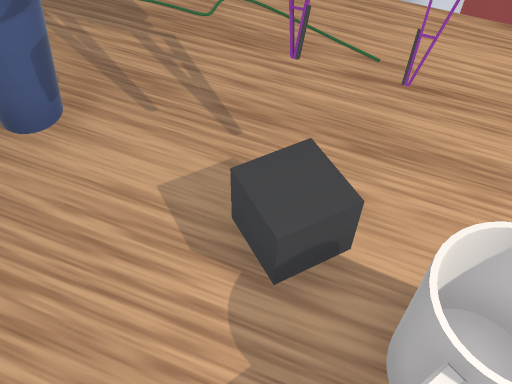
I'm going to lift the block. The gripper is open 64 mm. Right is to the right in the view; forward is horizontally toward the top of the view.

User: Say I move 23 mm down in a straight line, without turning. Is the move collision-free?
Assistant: Yes.
